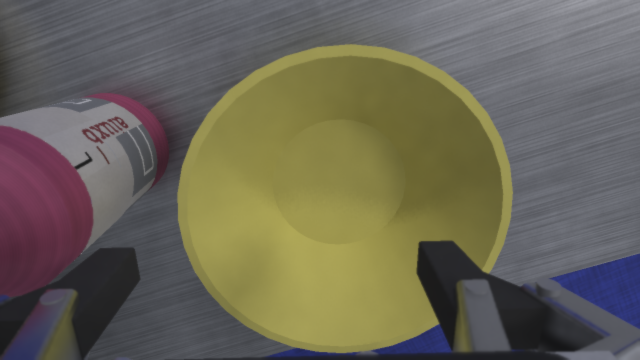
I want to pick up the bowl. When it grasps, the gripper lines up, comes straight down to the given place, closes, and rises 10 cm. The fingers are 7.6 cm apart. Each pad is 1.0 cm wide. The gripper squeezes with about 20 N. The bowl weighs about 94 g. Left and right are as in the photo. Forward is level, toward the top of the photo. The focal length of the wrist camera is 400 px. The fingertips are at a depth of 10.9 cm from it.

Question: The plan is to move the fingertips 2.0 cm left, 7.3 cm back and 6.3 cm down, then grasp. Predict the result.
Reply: A finger hits the bowl on the way in.
